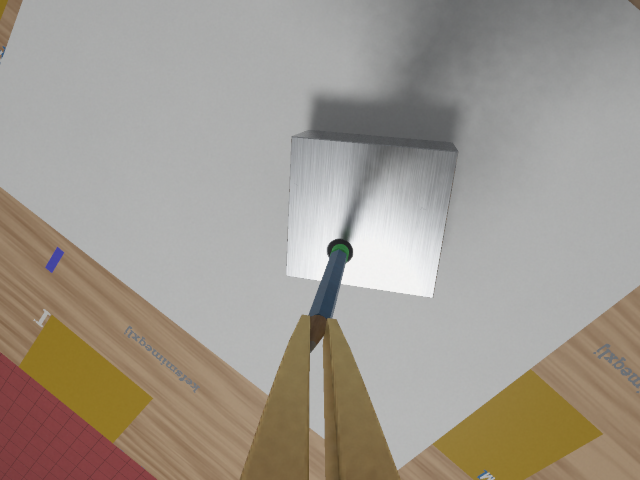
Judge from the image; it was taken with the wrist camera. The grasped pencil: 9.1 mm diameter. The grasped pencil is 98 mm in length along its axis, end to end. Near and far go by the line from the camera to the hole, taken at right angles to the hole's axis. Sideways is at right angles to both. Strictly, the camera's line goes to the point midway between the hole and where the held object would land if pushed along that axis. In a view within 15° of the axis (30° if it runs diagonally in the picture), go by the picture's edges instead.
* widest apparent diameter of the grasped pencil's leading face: 13 px
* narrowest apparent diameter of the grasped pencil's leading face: 13 px
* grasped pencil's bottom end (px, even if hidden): (340, 251)
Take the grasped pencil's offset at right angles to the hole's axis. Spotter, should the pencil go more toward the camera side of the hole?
No
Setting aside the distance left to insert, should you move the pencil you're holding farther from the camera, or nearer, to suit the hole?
Farther
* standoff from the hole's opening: 8.1 mm
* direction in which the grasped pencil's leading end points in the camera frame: [0.14, -0.29, 0.95]
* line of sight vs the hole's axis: 23°
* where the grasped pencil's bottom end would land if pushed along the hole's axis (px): (343, 246)
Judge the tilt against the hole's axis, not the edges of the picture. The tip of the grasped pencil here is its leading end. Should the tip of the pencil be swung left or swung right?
It should be swung right.
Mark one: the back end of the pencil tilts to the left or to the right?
right
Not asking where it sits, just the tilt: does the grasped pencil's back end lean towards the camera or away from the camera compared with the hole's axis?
towards
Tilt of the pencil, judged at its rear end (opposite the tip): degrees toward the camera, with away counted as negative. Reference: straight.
3°
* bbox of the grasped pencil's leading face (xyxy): [333, 245, 347, 257]
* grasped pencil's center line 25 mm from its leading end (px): (335, 268)
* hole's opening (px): (339, 251)
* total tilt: 4°
